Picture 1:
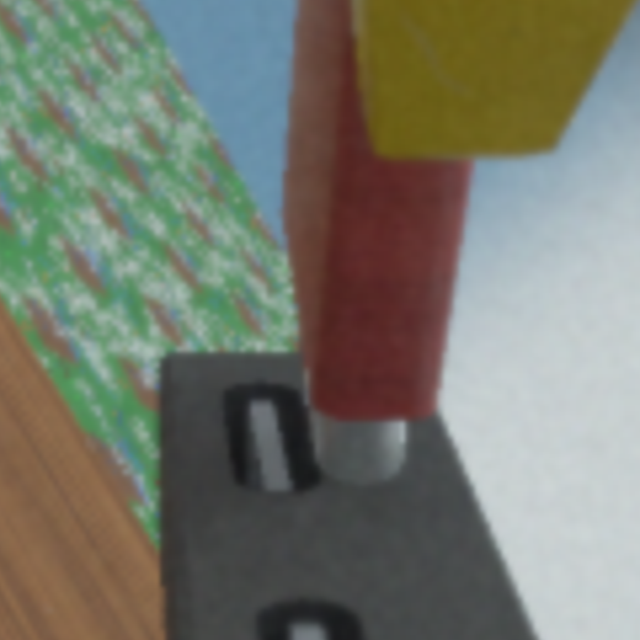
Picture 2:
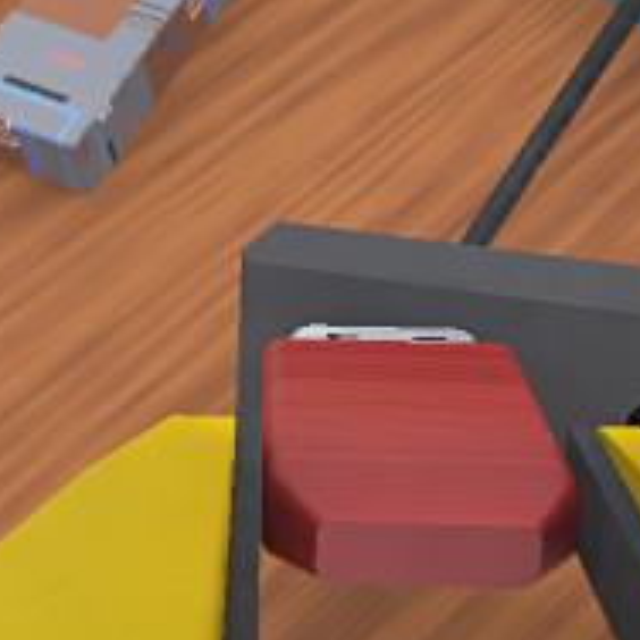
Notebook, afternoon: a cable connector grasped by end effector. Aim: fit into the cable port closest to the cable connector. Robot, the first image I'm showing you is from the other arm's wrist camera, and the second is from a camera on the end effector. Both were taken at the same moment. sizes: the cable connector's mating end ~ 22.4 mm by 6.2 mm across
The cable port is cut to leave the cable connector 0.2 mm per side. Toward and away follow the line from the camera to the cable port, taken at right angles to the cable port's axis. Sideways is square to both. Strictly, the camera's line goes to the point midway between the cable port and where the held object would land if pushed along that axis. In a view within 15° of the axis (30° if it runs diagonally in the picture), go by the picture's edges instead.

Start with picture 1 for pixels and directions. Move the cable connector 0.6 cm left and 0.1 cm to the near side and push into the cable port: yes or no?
No. Tilt the cable connector's back end 2.1° left and 17.1° to the far side, pivoting on its tip. Then make that move, and push it straight in.
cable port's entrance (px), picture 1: (269, 434)
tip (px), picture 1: (345, 390)
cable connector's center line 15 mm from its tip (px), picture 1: (363, 220)
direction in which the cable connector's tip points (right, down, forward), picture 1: [-0.01, 0.73, 0.69]
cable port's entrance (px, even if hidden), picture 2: (387, 385)
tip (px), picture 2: (382, 351)
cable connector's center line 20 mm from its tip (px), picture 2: (398, 422)
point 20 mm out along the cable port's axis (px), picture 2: (347, 453)
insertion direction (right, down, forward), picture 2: [0.32, -0.30, 0.90]
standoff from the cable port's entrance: 0.3 cm
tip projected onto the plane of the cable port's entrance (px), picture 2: (388, 341)
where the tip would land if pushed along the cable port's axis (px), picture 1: (343, 432)
